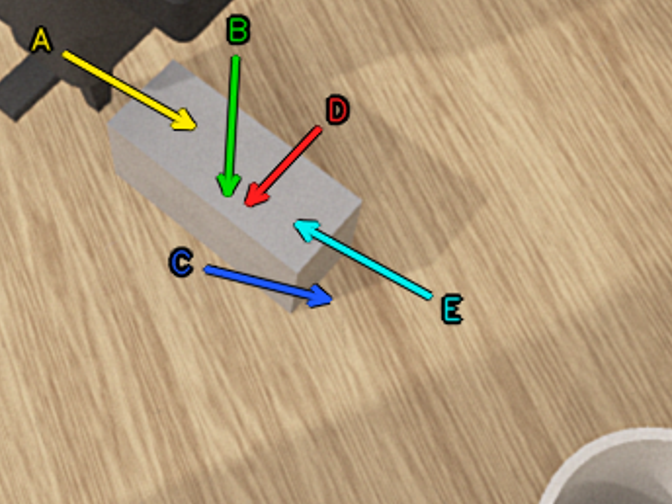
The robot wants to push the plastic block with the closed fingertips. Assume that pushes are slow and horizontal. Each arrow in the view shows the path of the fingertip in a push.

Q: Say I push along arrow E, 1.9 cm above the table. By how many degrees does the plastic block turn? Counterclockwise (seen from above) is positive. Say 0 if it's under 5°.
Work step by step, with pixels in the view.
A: The push goes from (429, 296) to (298, 224).
In the view, it goes mostly left.
The center of mass is at (231, 186).
The push's line passes through the center of mass.
Pushing left, through the center of mass, slides it with almost no turn.
Answer: 0
